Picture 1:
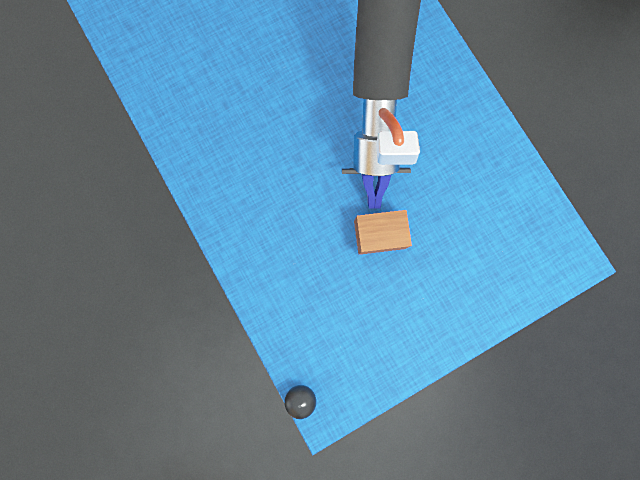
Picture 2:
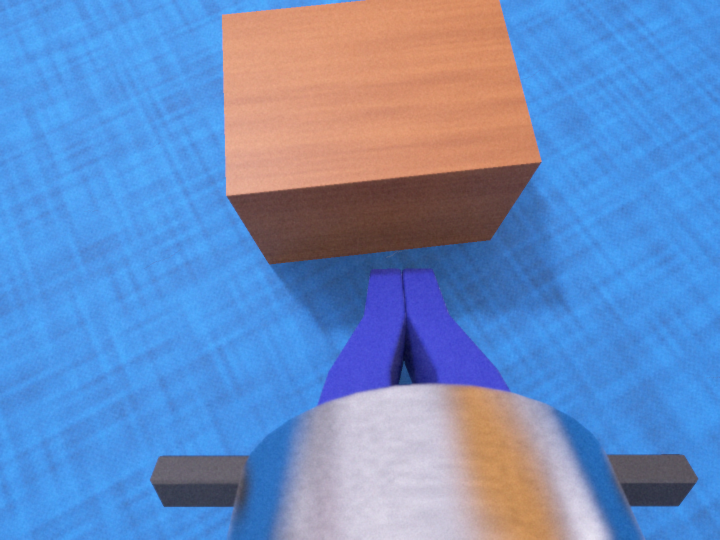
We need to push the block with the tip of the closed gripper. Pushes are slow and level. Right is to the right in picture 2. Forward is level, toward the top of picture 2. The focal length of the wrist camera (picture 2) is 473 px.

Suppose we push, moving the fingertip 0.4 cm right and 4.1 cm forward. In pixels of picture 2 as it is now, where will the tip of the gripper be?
(409, 173)

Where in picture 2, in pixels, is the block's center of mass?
(370, 139)

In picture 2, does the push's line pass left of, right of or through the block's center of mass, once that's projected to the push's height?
Right of it

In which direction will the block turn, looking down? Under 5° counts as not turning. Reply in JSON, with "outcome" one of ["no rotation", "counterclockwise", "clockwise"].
{"outcome": "counterclockwise"}
